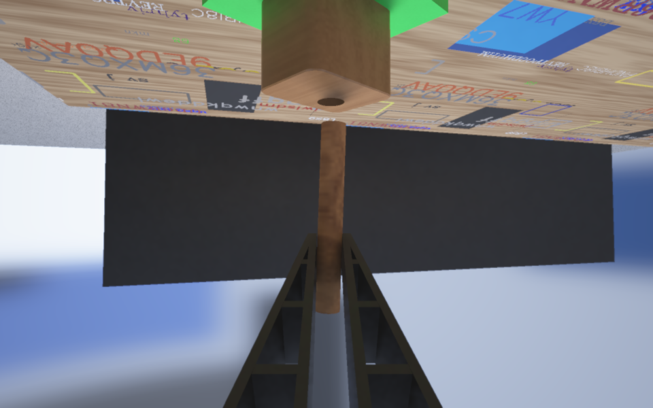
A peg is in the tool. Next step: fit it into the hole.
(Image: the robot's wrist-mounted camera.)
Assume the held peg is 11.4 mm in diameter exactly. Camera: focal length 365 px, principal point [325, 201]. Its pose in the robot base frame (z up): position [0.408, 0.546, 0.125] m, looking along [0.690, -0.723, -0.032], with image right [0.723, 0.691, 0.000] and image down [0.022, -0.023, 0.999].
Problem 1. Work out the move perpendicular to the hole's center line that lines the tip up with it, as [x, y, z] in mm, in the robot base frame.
[-1.0, -1.0, 0.0]
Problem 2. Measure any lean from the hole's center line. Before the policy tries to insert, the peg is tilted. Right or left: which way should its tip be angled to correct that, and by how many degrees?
Left, 2 degrees
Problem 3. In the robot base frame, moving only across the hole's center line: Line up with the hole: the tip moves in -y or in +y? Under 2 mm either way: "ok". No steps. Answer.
ok
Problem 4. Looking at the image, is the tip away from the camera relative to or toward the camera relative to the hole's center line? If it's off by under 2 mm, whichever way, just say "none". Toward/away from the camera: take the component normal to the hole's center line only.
none
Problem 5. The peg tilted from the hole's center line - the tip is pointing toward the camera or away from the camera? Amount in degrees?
0°
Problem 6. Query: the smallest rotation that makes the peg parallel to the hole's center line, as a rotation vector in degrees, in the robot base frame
[-2, 1, 0]
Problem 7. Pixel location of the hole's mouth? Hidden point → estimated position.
[330, 102]
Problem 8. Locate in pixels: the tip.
[333, 123]
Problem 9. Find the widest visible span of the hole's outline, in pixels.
27 px
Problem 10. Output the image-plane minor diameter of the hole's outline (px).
8 px
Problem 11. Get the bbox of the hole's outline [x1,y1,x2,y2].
[317, 97, 344, 106]
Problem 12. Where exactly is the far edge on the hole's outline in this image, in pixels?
[330, 106]
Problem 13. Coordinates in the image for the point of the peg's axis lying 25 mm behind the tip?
[331, 177]
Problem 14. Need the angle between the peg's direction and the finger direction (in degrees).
63°
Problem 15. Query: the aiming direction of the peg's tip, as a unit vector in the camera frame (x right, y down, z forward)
[0.03, -1.00, 0.03]
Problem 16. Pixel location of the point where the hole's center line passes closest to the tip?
[330, 123]
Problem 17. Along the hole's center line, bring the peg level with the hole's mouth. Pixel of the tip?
[333, 102]
